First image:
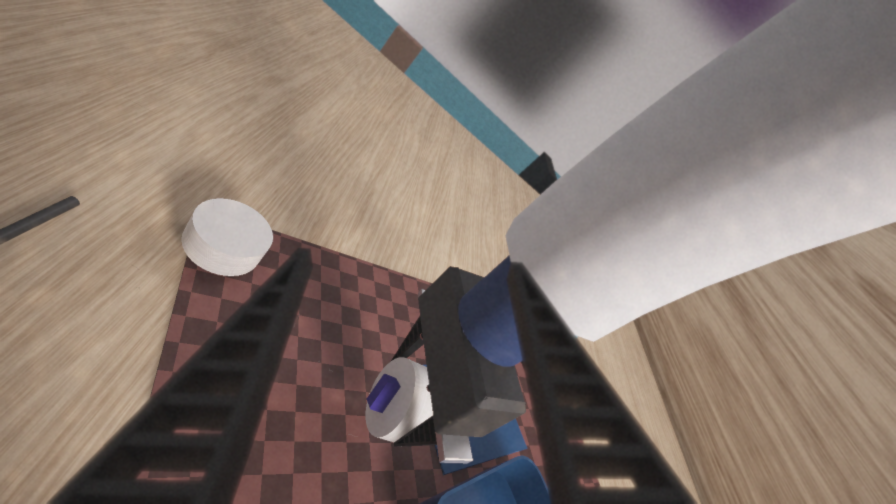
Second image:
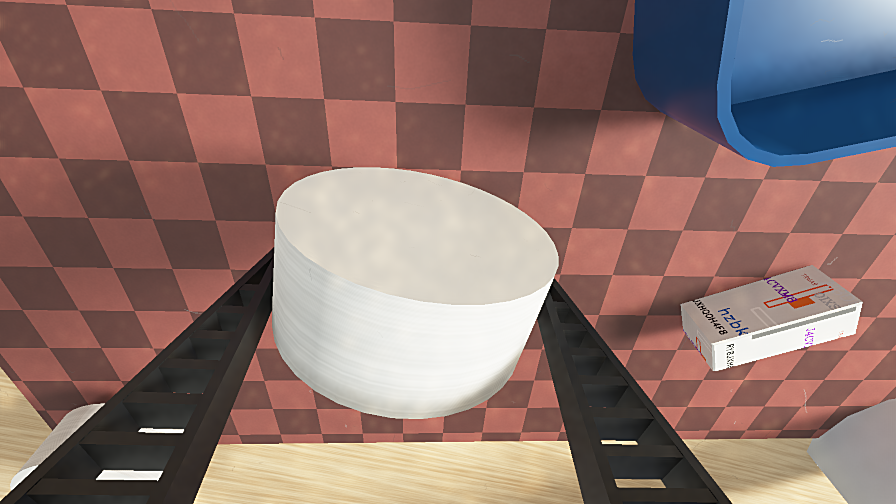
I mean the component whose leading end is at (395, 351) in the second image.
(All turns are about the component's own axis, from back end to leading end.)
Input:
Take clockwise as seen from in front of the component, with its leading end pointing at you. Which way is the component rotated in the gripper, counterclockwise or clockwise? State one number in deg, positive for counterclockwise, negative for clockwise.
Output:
+31
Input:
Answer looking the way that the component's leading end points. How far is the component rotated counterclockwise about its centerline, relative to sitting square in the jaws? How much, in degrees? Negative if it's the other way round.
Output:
-31
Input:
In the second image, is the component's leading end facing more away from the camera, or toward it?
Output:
away
